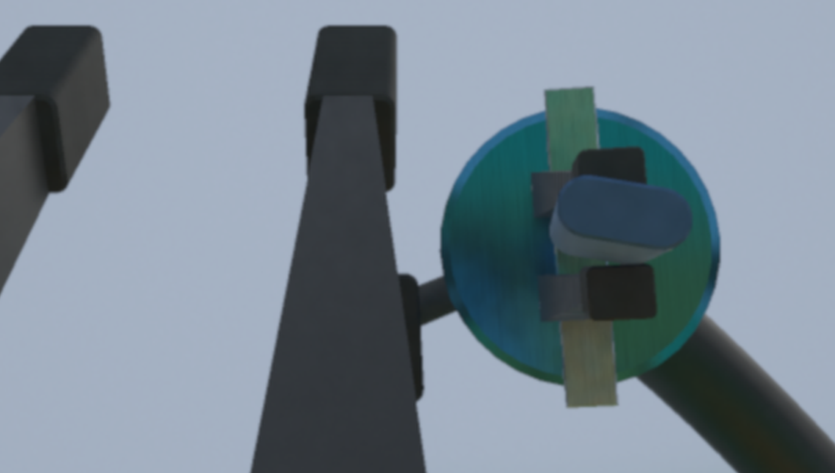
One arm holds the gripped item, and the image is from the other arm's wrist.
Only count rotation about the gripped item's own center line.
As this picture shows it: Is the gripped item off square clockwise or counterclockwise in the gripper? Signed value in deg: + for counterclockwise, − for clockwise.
-13
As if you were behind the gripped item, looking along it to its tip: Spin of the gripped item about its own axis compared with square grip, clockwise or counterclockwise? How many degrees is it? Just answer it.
Counterclockwise, 13°
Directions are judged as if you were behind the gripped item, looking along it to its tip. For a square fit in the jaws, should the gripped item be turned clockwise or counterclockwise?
Clockwise
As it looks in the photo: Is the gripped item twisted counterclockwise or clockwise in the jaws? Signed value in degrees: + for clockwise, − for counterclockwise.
13
